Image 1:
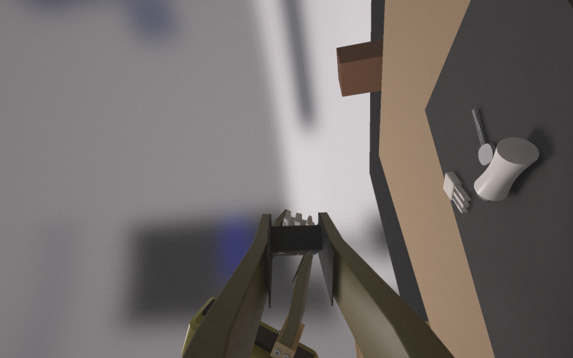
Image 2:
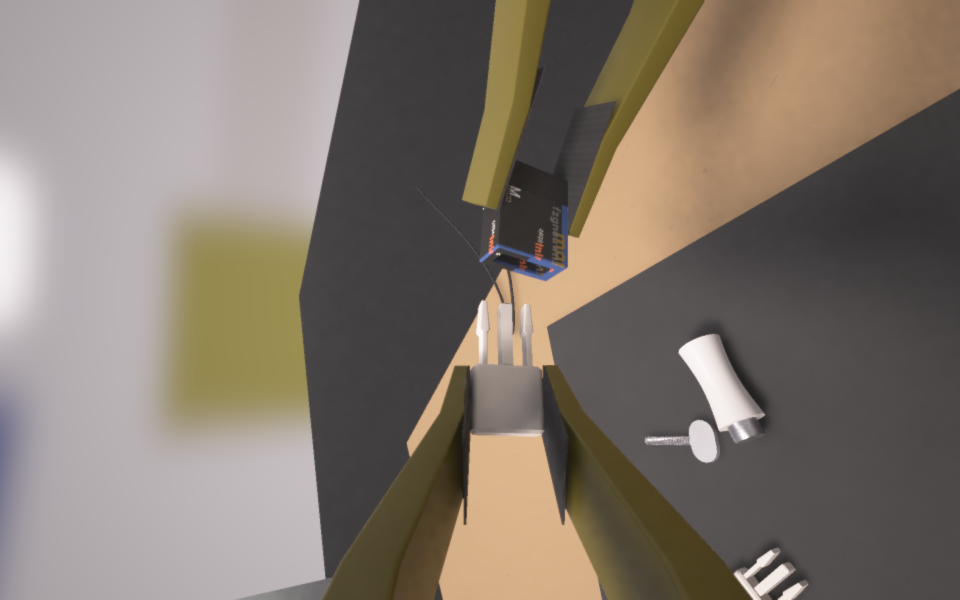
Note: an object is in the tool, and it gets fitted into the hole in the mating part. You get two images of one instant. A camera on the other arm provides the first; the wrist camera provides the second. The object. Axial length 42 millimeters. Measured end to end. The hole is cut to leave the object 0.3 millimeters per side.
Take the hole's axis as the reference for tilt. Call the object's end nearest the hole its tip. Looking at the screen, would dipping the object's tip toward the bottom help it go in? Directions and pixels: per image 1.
Yes

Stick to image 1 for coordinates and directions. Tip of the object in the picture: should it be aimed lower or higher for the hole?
lower

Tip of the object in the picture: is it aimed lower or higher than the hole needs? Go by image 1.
higher

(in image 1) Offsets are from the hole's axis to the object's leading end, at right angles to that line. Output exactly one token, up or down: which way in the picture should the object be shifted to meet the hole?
down

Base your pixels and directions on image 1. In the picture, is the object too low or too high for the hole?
It's too high in the picture.

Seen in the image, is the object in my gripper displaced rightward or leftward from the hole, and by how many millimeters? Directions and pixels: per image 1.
Rightward, 3 mm

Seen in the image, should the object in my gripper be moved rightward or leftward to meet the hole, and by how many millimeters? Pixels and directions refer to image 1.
Leftward, 3 mm

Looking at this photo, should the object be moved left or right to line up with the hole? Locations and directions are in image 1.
It should be moved left.

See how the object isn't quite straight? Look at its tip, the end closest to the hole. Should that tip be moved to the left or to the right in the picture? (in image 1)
Right
